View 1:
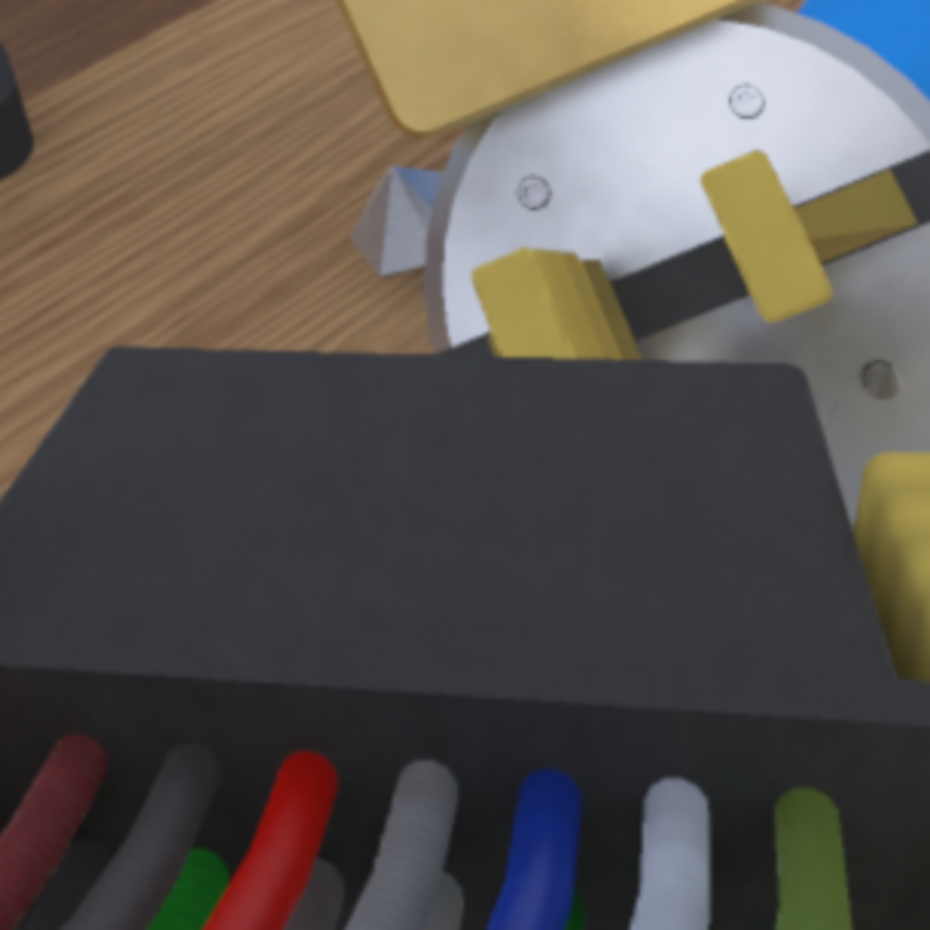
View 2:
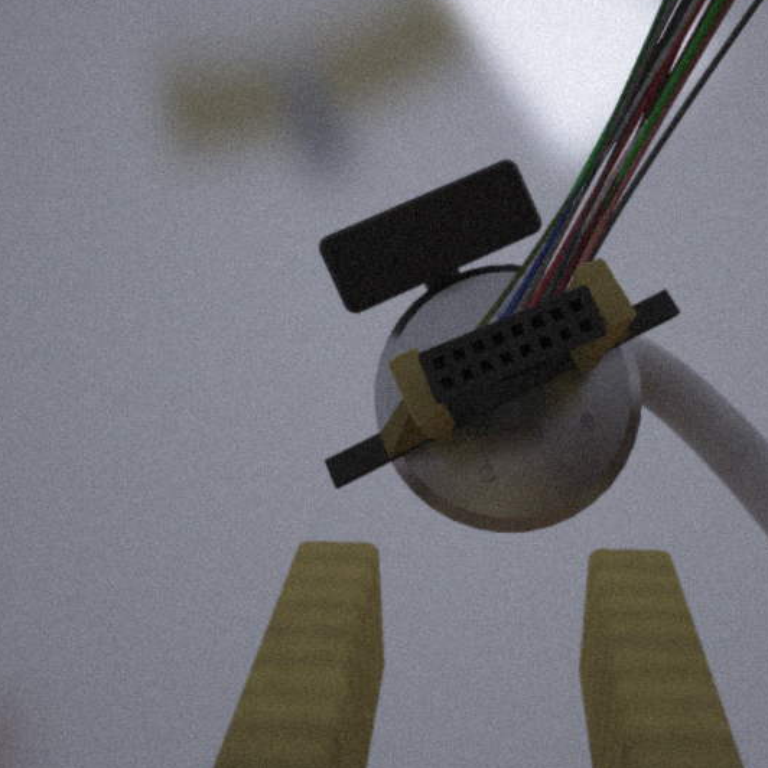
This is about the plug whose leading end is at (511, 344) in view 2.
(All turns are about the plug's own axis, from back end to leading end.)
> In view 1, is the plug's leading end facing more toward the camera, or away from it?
away
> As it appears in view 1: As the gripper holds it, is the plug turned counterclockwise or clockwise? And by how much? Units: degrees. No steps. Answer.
4 deg counterclockwise
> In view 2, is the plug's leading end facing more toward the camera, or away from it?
toward
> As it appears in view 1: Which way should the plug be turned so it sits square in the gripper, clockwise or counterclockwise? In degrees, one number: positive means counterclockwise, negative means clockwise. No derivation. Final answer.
-4
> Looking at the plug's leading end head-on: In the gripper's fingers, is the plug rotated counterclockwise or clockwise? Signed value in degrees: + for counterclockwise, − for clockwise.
-4
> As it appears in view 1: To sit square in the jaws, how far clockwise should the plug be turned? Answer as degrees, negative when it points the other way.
4
